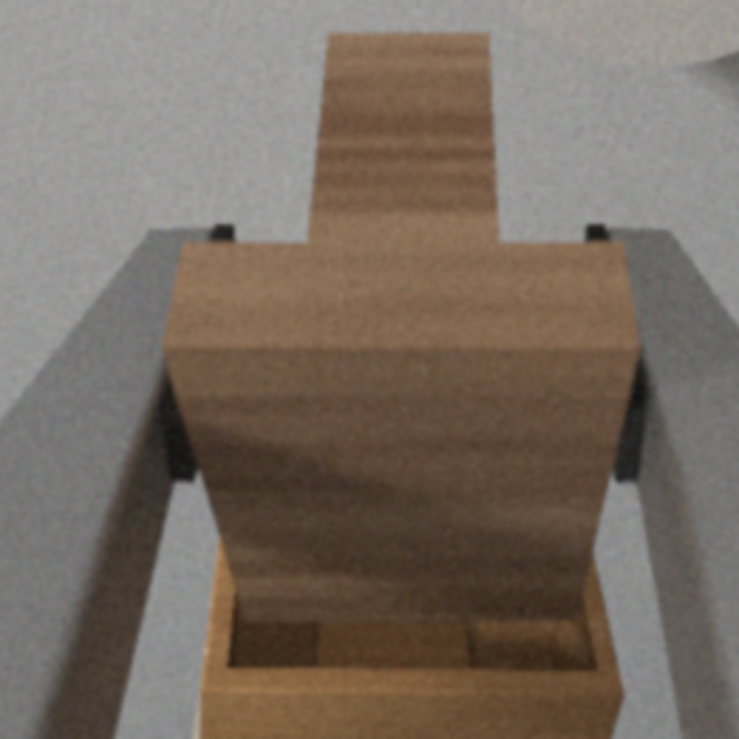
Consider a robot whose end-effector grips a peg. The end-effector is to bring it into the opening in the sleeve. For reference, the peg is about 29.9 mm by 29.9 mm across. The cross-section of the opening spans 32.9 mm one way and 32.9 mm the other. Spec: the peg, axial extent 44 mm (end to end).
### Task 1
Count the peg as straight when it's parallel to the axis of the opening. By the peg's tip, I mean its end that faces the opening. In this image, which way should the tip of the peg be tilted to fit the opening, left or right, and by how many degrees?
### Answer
Left, 4 degrees
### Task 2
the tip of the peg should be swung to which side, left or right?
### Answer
left
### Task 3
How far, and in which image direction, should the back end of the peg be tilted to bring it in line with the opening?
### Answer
4° to the right
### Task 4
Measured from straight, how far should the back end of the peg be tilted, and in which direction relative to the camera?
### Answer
16°, away from the camera
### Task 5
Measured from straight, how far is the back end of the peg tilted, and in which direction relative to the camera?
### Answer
16°, toward the camera
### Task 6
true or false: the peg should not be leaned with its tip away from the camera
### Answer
true
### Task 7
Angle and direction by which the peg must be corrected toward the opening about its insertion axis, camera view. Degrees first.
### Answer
3° counterclockwise
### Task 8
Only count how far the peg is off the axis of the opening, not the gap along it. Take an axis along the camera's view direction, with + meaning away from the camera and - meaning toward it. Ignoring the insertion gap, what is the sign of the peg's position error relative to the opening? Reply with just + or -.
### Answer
+
